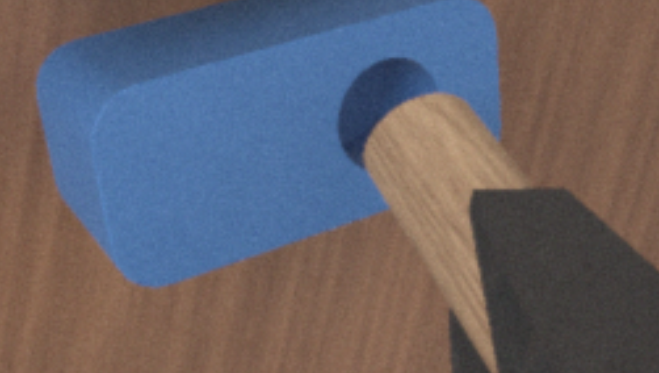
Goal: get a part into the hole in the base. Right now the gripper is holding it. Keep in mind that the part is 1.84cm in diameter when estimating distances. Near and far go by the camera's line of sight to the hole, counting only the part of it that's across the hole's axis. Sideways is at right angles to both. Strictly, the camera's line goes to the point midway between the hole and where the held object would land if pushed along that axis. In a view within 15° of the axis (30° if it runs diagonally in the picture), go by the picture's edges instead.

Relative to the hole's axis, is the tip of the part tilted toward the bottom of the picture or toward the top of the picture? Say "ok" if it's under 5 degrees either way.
Up

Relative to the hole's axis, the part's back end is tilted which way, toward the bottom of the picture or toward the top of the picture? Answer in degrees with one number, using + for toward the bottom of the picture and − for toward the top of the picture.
21.8

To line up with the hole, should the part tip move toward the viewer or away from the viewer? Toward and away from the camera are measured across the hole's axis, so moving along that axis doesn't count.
Away

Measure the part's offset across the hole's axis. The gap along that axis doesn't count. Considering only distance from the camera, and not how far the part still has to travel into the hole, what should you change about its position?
Move it farther from the camera
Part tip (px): (414, 134)
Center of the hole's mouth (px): (389, 115)
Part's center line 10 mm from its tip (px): (444, 176)
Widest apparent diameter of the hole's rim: 119 px
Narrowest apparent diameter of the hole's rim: 95 px
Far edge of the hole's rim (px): (431, 135)
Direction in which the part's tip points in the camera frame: [-0.26, -0.61, 0.74]
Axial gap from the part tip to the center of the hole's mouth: 9.2 mm
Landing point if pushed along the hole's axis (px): (381, 118)
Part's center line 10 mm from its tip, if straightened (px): (454, 153)
